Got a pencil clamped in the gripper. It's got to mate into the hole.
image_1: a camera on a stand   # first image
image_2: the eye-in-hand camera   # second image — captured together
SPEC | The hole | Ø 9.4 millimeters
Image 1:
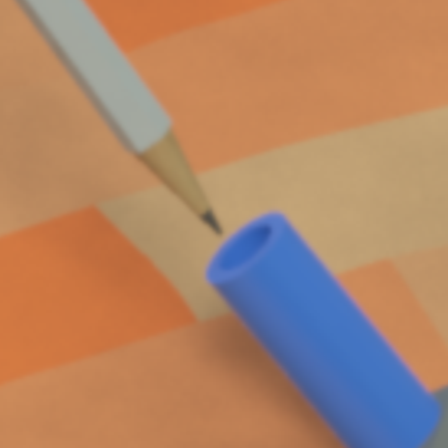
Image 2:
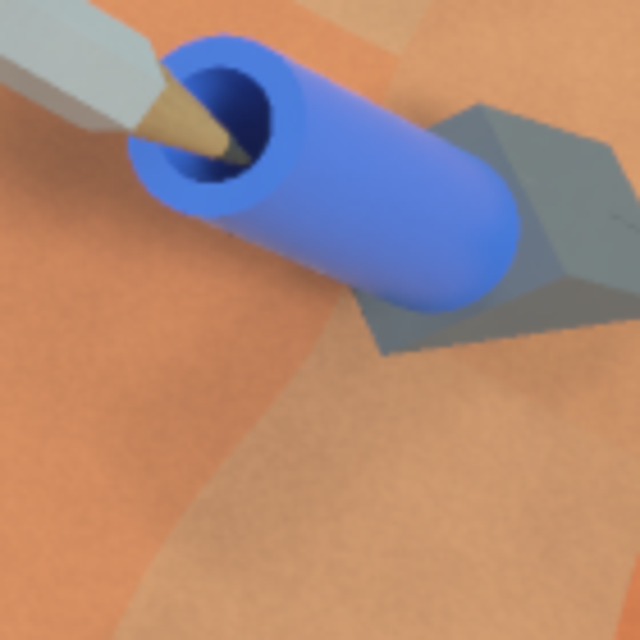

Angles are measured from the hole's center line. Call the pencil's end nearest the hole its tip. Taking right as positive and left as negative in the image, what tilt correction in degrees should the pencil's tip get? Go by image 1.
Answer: 3°
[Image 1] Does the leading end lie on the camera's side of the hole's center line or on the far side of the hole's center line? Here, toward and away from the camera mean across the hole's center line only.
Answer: camera's side
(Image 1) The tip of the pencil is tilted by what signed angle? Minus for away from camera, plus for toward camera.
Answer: +4°
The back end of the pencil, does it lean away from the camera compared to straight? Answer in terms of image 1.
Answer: Yes
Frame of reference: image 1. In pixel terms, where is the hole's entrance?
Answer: (245, 247)
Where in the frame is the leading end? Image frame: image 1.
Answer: (221, 234)
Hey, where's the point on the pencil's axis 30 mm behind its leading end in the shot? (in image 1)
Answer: (99, 68)
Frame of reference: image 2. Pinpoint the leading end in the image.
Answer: (244, 160)
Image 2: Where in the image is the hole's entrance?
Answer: (214, 124)
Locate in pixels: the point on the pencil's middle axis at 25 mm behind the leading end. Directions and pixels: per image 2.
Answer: (56, 49)
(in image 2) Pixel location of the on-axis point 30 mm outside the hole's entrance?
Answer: (5, 23)
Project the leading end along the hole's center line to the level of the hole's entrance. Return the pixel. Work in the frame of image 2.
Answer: (288, 180)
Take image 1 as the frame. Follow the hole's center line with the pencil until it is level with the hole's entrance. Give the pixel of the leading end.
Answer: (249, 268)
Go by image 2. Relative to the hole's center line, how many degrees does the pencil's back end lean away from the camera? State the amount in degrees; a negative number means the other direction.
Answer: 4
